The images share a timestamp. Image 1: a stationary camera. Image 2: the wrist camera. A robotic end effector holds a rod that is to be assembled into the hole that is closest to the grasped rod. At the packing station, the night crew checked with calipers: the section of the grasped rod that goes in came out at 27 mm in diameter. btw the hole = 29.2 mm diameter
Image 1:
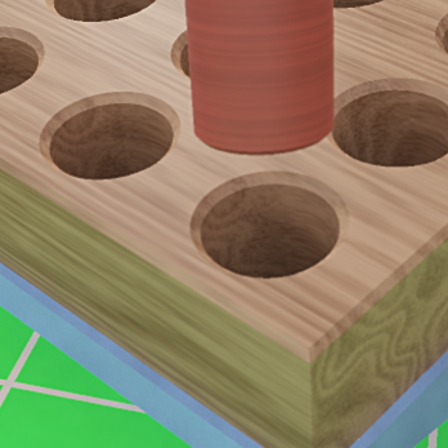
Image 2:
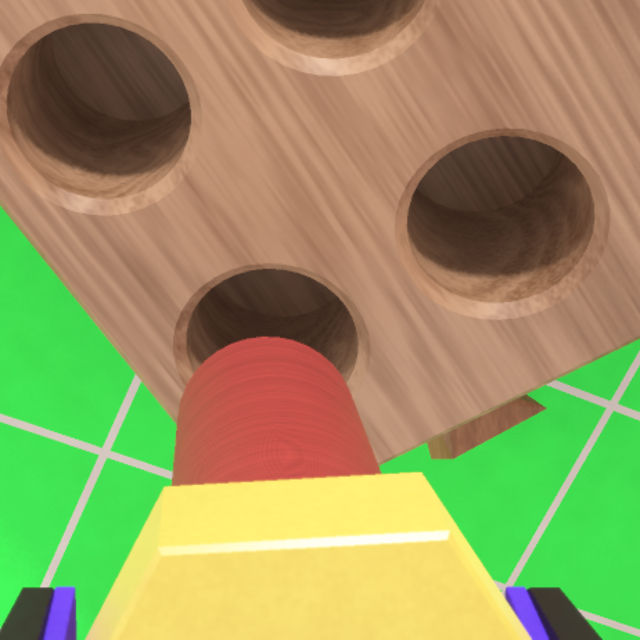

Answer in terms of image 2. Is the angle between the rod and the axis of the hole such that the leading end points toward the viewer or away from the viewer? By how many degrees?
17 deg away

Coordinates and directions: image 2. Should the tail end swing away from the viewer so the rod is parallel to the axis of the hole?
yes

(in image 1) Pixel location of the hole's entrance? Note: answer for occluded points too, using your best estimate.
(269,222)

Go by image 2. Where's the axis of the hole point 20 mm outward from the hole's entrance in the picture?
(264,418)

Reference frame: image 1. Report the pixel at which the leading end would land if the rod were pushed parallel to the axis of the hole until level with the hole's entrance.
(269,218)

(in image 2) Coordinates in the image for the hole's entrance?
(271,351)

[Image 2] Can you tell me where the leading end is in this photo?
(266,421)

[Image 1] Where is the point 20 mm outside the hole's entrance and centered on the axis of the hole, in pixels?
(264,144)

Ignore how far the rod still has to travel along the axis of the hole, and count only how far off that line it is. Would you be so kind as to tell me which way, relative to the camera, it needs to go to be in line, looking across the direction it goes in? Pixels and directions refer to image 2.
Away from the camera

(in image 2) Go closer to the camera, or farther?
Farther.

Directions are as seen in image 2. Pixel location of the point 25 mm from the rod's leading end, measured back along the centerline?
(274,477)

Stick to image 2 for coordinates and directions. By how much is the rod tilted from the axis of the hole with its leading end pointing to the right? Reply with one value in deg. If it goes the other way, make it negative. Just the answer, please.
-4

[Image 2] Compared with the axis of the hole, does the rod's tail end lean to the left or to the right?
right

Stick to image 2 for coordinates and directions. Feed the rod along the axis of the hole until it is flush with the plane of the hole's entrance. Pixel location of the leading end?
(273,346)

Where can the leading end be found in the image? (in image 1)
(264,132)

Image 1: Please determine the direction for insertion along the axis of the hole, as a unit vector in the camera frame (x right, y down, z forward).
[0.09, 0.69, 0.72]

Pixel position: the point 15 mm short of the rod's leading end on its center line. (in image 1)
(261,55)
